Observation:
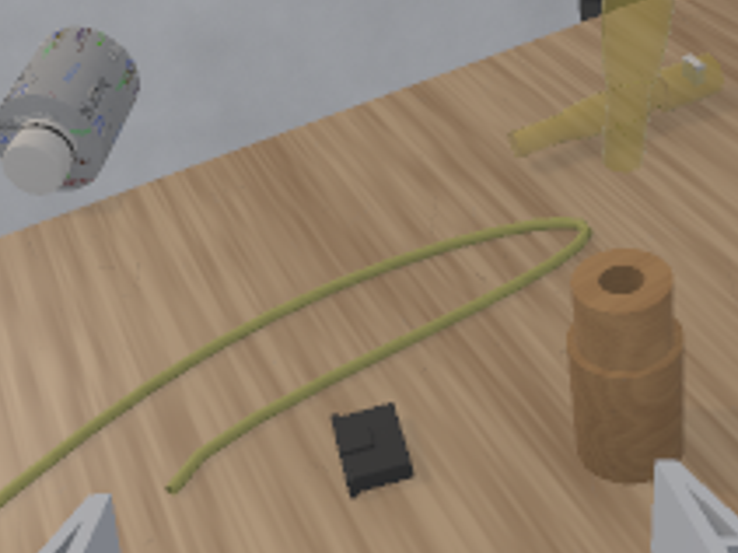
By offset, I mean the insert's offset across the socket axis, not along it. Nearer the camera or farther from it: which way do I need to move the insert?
Nearer the camera.
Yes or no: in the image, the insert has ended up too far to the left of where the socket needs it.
No
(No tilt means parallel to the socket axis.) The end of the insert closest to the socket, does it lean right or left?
It leans left.
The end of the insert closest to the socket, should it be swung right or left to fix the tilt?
It should be swung right.
